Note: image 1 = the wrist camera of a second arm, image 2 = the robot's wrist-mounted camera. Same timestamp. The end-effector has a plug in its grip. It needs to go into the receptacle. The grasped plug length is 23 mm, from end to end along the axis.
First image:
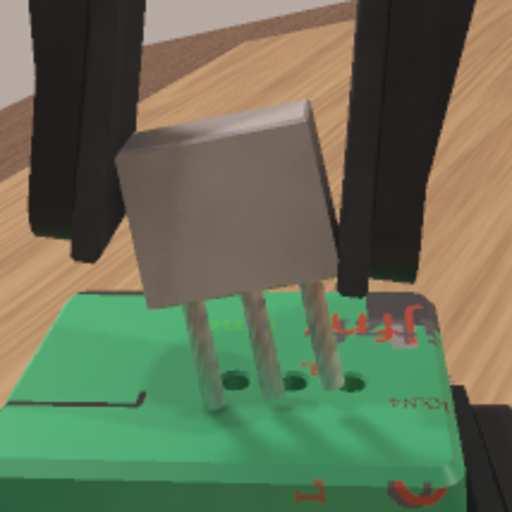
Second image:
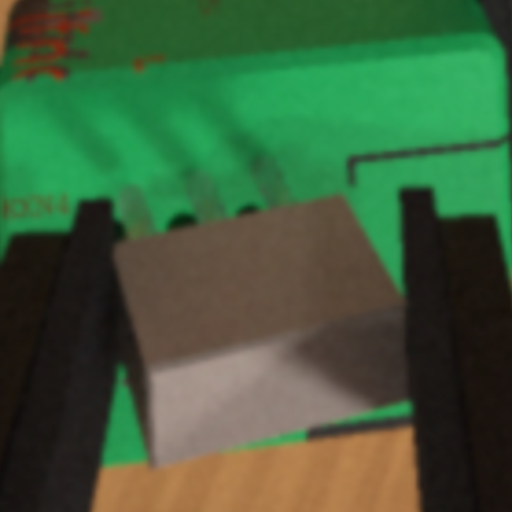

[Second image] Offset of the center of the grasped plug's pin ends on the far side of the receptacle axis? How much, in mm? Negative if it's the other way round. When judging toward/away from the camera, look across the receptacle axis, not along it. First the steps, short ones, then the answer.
The second image: tip at (198, 183), receptacle at (183, 231)
The first image: tip at (273, 393), receptacle at (292, 380)
Let g be the gap along the axis, d the offset away from the second image's camera, and s the offset to the right in the second image
s ≈ 1.4 mm
In the second image it looks -3.0 mm out along the axis: 0.51 g + 0.86 d - 0.01 s = -3.0
In the first image it looks -0.9 mm out along the axis: 0.87 g + 0.48 d + 0.03 s = -0.9
Solving: g = 1.2 mm, d = -4.2 mm
=> -4.2
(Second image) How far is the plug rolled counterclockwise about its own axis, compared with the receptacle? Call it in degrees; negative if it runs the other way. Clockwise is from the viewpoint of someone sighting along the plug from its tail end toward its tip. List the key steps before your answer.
Across its tip, its midline runs from (118, 200) to (275, 167)
Matched to the receptacle, that would run from (118, 200) to (275, 167)
So it's rolled about 0°
=> 0
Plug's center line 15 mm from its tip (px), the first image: (234, 217)
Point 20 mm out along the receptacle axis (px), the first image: (282, 153)
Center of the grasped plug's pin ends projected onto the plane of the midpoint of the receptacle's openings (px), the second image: (197, 174)
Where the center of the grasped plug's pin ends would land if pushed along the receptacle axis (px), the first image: (274, 408)
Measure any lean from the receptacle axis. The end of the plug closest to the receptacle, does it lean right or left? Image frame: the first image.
It leans right.
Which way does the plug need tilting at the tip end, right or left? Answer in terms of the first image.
Left
